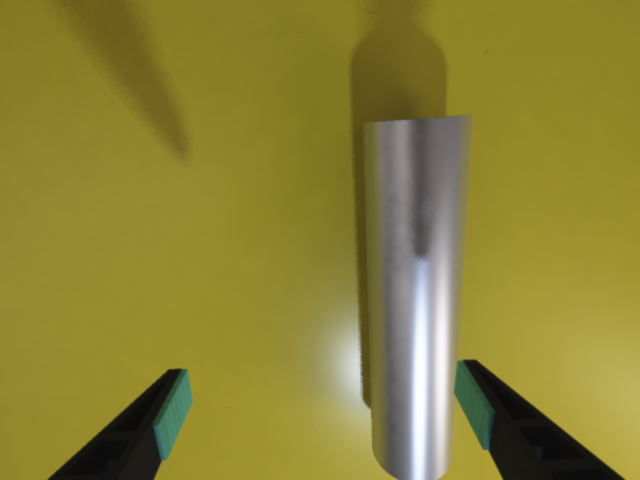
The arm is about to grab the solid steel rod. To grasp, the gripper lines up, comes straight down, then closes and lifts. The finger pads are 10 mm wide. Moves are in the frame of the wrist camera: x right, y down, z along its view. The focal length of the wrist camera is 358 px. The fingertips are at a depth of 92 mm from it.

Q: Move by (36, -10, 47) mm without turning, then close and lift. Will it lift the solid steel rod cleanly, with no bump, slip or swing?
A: Yes

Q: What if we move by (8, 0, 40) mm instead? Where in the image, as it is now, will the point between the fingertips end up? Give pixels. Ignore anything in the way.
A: (343, 338)
